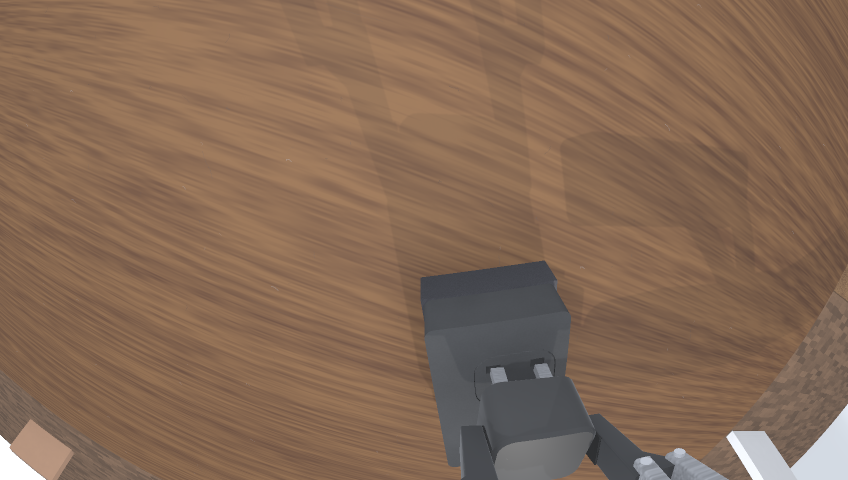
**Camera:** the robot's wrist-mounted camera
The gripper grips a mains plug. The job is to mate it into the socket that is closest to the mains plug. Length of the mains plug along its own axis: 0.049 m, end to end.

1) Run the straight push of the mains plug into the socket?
Not yet. Roll the mains plug 8° anticlockwise, as seen from its back end. Then slide it straight in.
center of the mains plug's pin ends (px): [515, 381]
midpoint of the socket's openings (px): [515, 379]
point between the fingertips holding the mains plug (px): [532, 434]
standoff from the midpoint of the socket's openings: 2 mm
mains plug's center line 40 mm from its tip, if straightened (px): [532, 445]
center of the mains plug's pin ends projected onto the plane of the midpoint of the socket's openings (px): [515, 379]
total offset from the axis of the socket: 0 mm
